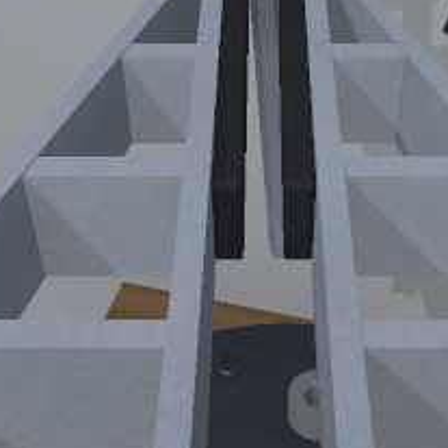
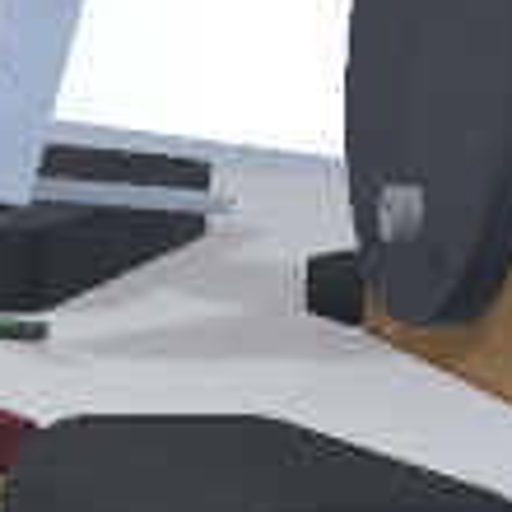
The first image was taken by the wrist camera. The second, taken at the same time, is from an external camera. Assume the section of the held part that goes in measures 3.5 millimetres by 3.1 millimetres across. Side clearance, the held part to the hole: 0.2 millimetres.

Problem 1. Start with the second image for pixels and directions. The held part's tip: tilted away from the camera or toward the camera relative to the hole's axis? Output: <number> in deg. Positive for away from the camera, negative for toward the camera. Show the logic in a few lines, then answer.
If it were straight, the held part would be seen about 75° from end-on
It's seen about 70° from end-on
Its back end leans 75 - 70 = 5° toward the camera, so its tip points away from the camera
Answer: 5
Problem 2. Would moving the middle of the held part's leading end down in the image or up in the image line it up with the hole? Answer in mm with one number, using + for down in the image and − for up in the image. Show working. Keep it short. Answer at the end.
Tip at [228, 204], hole at [386, 212]
Gap along the axis ≈ 26.3 mm
Pushed straight in, it lands at [399, 214]
Its miss has a component of 0.8 px down in the image
Scale that way ≈ 6.74 px/mm
Offset = 0.8 / 6.74 = 0.1 mm
Answer: -0.1
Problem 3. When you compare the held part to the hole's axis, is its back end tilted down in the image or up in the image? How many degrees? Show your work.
Tip at [228, 204]
20 mm back along its center line: [99, 193]
If it were straight, that would be at [96, 196]
The difference has a component of 2.6 px up in the image
At about 6.93 px/mm, that's 2.6 / 6.93 = 0.4 mm
Its back end leans asin(0.4 / 20) = 1° that way, so its tip points down in the image
Answer: Up, 1°
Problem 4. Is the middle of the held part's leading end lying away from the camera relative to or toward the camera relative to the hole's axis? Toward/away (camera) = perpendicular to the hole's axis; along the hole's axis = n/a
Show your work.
The second image: tip at [228, 204], hole at [386, 212]
The first image: tip at [283, 251], hole at [317, 394]
Let g be the gap along the axis, d the offset away from the second image's camera, and s the offset downward in the second image
s ≈ 0.1 mm
In the second image it looks 23.3 mm out along the axis: 0.95 g + 0.3 d = 23.3
In the first image it looks -6.1 mm across the axis (right is positive): 1.0 d + 0.01 s = -6.1
Solving: g = 26.5 mm, d = -6.1 mm
Answer: Toward
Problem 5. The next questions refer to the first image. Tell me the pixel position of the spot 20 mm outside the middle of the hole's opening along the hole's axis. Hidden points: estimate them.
[327, 293]
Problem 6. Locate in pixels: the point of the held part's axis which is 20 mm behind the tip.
[274, 125]
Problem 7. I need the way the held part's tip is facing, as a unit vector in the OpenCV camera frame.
[0.06, 0.86, 0.50]
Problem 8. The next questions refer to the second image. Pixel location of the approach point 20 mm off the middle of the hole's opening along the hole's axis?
[258, 205]
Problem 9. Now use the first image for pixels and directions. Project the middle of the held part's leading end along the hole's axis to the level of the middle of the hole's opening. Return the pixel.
[276, 388]
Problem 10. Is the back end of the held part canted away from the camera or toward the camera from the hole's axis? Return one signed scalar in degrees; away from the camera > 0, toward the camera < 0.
-1
